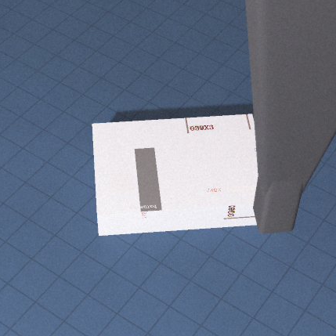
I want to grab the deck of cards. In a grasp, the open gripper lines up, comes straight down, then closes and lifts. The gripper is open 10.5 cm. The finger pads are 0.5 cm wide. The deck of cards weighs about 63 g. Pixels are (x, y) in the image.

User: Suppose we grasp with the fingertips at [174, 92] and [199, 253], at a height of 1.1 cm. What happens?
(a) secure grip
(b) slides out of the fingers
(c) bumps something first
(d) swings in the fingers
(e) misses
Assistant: a
